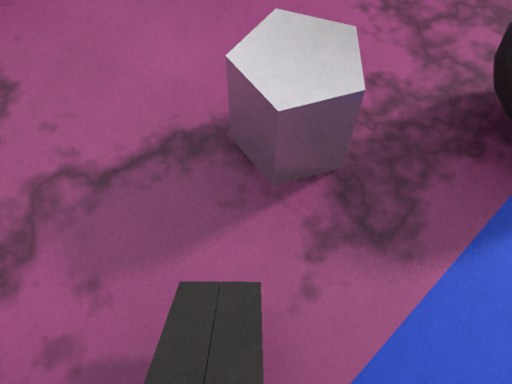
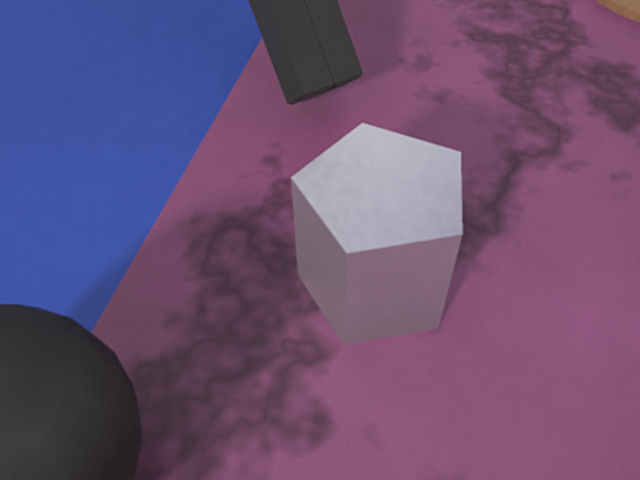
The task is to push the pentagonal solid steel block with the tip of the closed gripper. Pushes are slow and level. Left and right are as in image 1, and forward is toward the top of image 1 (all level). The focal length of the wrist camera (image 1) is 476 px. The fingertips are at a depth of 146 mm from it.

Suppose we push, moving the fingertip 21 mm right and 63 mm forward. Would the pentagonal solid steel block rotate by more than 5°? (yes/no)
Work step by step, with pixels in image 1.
The push goes from [220, 312] to [283, 144].
In image 1, it goes mostly up.
The center of mass is at [294, 101]. Projected to the push's height, it's at [293, 118].
The push's line passes through the center of mass.
Pushing up, through the center of mass, slides it with almost no turn.
Answer: no

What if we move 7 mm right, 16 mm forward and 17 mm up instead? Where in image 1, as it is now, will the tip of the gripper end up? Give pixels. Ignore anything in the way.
[243, 240]

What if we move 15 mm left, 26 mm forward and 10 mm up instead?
[175, 222]

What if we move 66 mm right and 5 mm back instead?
[438, 329]
